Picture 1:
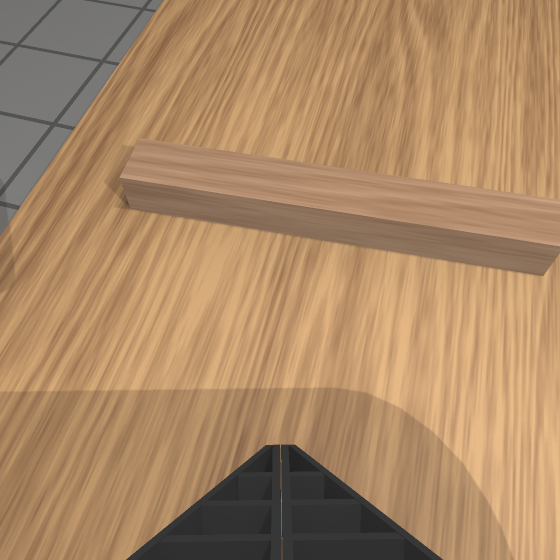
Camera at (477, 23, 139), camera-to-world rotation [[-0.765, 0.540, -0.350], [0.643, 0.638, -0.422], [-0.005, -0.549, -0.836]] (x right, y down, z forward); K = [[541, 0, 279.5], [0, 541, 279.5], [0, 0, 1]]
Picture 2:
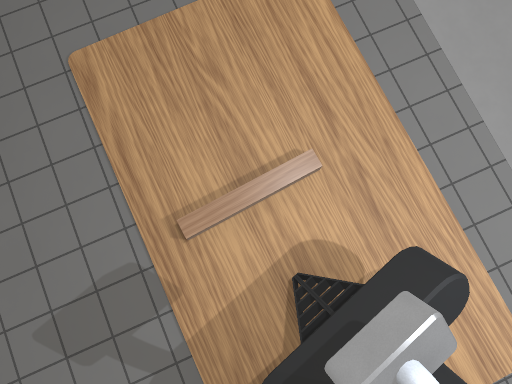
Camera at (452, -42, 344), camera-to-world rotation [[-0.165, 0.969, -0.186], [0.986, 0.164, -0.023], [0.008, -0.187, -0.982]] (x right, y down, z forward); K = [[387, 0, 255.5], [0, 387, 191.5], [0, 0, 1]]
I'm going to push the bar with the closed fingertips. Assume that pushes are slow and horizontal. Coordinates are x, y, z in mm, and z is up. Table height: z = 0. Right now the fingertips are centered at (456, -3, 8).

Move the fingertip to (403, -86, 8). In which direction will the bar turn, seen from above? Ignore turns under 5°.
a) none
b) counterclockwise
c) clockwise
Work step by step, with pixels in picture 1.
The push goes from (280, 462) to (240, 165).
In picture 1, it goes mostly up.
The center of mass is at (333, 204).
The push's line passes left of the center of mass.
Pushing up, left of the center of mass, turns it clockwise.
Answer: c

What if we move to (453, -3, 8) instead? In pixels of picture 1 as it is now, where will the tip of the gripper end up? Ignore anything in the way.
(288, 455)
